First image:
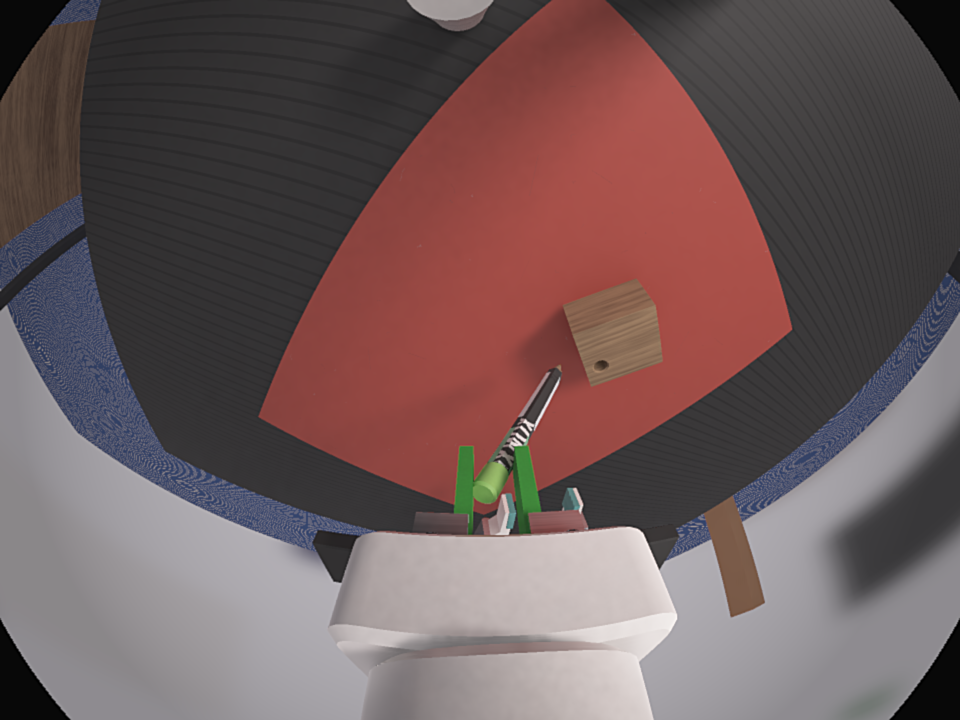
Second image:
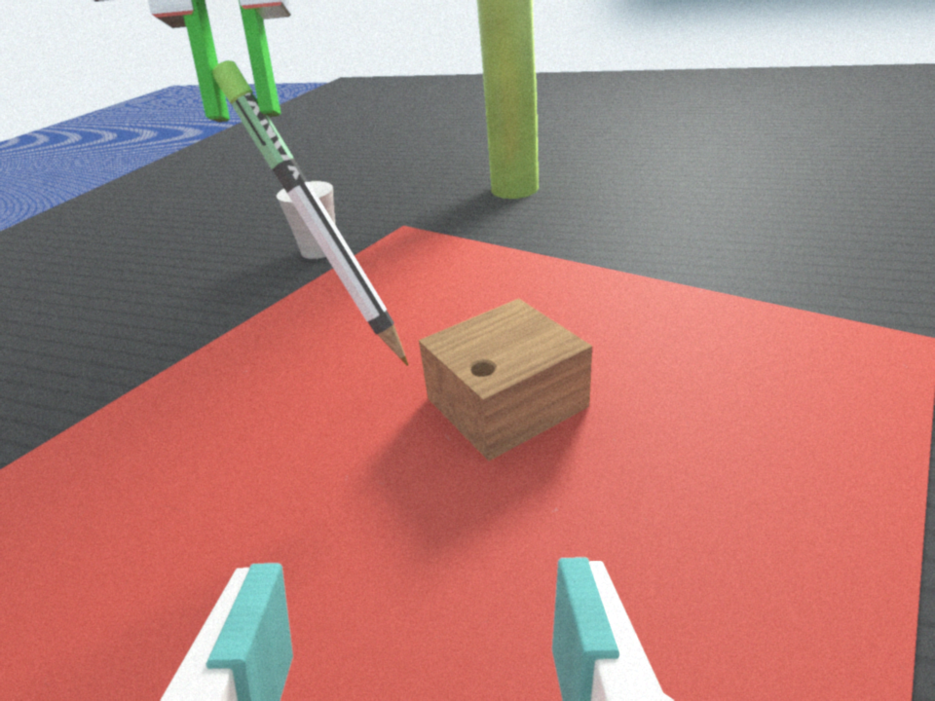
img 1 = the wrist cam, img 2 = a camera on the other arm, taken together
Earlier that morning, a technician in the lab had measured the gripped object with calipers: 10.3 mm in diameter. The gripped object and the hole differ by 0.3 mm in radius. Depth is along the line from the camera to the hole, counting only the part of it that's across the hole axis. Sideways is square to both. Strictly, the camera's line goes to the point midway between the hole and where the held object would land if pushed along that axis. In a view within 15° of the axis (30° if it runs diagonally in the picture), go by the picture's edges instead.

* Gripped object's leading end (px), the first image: [560, 365]
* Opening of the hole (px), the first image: [600, 366]
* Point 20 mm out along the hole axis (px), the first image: [607, 385]
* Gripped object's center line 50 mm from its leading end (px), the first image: [544, 392]
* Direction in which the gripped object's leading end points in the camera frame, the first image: [0.39, -0.31, 0.87]
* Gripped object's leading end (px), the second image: [407, 365]
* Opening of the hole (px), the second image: [482, 367]
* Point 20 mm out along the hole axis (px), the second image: [479, 330]
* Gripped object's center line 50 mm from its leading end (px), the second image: [348, 269]
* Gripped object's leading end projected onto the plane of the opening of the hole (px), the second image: [409, 371]
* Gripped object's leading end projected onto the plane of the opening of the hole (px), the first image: [559, 361]
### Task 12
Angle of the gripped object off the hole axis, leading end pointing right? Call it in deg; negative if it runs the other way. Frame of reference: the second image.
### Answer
23
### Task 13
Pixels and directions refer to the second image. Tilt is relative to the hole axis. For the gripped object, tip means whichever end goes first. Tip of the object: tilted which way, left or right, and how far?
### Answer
23° to the right
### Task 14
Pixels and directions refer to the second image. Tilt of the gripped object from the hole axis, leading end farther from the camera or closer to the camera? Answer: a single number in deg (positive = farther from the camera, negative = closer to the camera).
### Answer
-22
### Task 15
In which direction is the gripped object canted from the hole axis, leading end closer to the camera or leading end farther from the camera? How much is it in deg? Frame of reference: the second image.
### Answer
Closer, 22°
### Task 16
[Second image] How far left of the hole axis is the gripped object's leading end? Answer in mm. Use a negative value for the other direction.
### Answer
33.1
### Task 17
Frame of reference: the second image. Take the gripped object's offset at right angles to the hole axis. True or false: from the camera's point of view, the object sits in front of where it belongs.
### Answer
False
